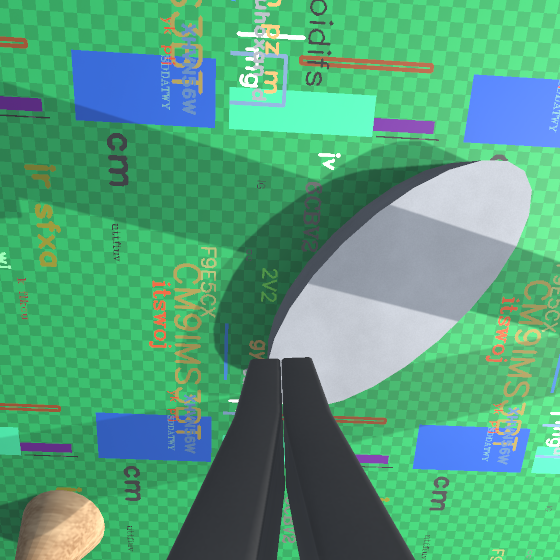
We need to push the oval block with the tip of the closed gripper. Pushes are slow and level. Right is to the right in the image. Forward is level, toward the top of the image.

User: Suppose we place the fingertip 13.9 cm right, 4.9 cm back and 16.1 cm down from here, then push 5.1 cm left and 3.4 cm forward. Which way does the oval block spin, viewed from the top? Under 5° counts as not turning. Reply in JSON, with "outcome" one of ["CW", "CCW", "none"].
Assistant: {"outcome": "none"}
